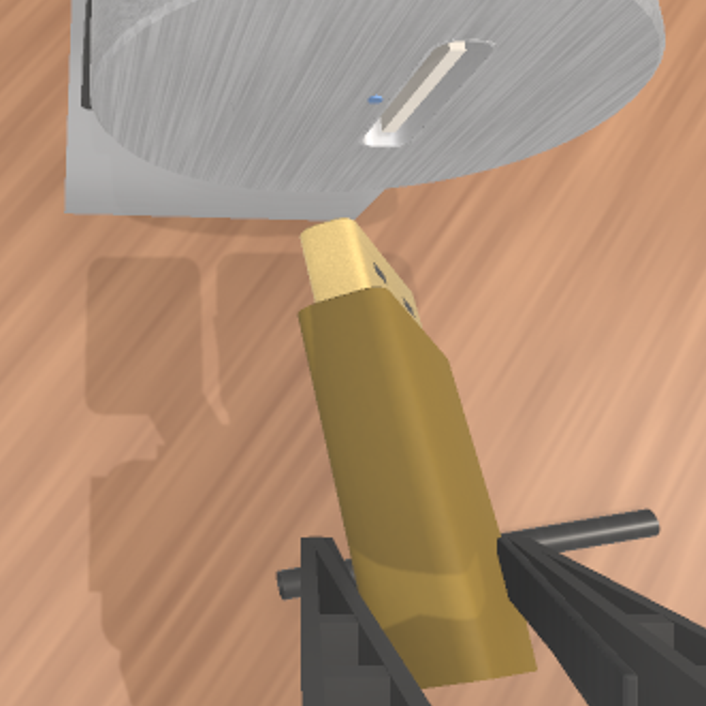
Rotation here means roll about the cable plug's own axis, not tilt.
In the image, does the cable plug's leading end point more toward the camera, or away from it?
away
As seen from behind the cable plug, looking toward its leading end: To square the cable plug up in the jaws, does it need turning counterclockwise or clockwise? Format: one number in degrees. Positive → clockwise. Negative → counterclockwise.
27
